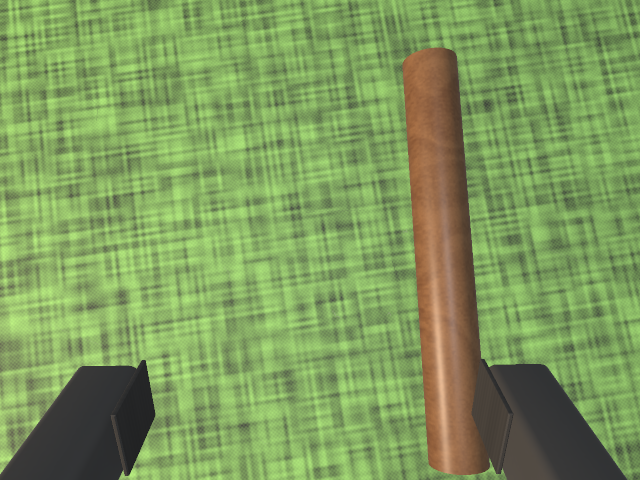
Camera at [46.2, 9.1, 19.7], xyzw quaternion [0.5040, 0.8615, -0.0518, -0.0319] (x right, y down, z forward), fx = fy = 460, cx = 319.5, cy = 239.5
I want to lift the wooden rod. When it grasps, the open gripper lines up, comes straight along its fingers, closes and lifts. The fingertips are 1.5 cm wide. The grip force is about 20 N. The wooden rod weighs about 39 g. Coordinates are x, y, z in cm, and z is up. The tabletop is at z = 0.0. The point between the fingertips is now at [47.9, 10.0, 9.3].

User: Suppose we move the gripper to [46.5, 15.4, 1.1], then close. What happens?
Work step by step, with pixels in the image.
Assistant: Open fingertips: [364, 385] and [545, 384]
Their height above the table: 1.1 cm
Way in: clear.
The fingers overlap it by 1.8 cm from their tips.
Width at the pads: 2.2 cm
Once gripped, the pads press on it head-on.
Weight: about 39 g
Center of mass: [443, 252]
The pads can hold that.
Answer: It's held firmly, and lifts cleanly.
